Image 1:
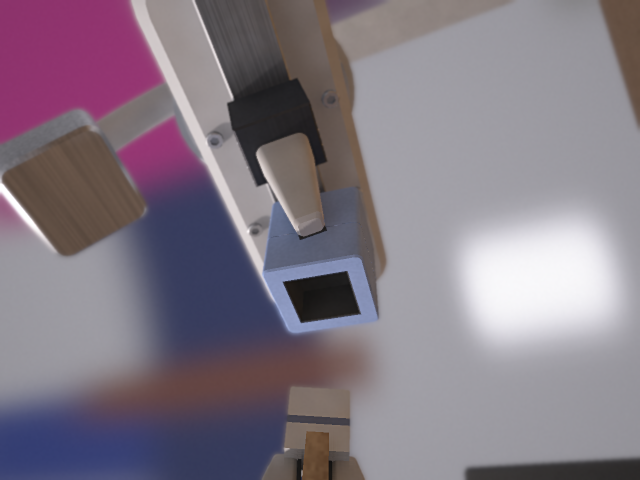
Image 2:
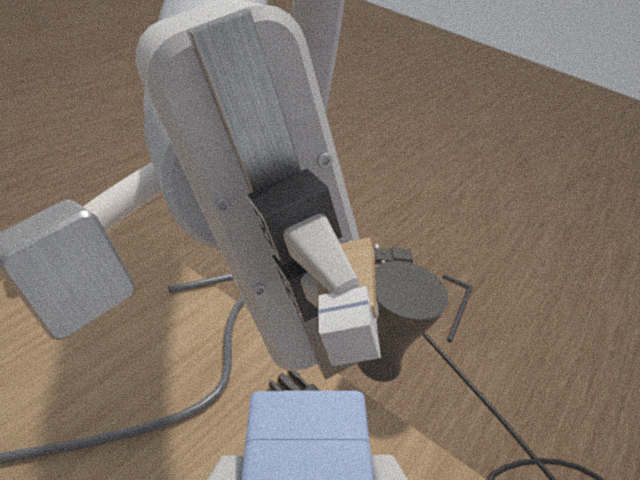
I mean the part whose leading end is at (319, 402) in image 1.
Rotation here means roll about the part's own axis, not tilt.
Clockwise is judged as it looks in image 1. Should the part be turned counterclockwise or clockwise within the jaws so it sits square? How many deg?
0°

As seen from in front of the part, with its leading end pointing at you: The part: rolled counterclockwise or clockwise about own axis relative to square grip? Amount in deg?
0°
